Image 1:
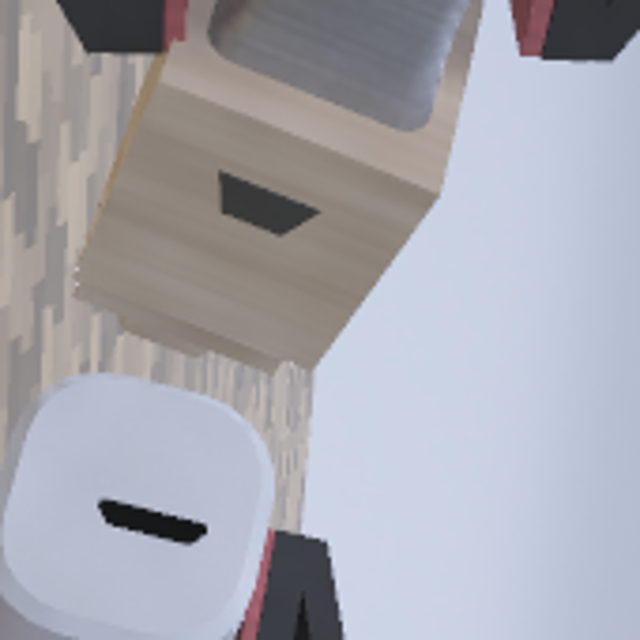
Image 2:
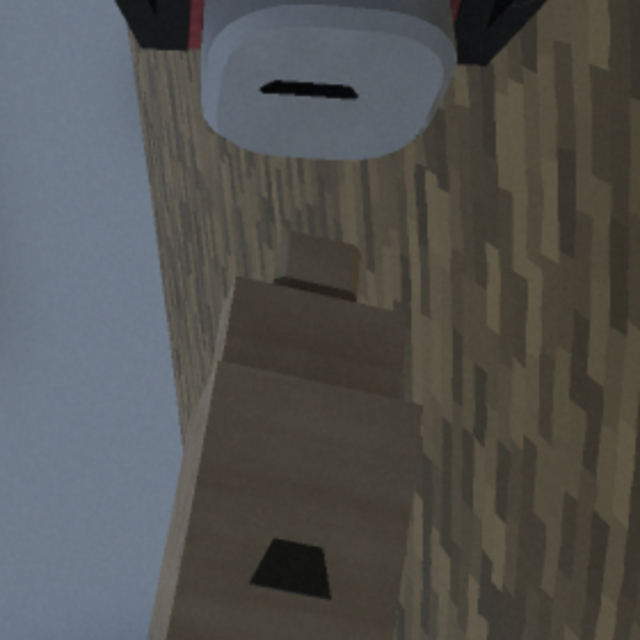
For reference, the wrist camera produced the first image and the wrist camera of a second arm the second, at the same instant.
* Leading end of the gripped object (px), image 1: (161, 338)
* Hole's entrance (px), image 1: (151, 523)
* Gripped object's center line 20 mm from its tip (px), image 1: (234, 207)
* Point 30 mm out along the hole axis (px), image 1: (203, 330)
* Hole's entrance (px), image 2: (309, 89)
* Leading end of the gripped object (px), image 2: (322, 240)
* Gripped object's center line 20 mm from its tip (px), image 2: (294, 440)
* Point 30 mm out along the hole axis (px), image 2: (319, 411)
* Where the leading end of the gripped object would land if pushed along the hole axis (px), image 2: (319, 153)
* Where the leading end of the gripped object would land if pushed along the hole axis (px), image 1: (148, 397)

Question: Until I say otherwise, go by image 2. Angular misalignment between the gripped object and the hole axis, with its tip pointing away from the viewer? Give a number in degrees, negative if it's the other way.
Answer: +2

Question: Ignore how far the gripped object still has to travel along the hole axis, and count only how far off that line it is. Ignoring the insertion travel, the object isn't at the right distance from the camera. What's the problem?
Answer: It's too far from the camera.

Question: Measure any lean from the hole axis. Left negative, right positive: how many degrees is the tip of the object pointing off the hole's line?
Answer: 8°

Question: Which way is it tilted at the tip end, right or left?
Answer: right

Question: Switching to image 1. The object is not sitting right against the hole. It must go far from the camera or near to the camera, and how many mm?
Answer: Near to the camera, by 11 mm.

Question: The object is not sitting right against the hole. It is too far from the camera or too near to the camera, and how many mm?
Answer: Too far from the camera, by 11 mm.

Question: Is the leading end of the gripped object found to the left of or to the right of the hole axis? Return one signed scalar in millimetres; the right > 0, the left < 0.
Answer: -3
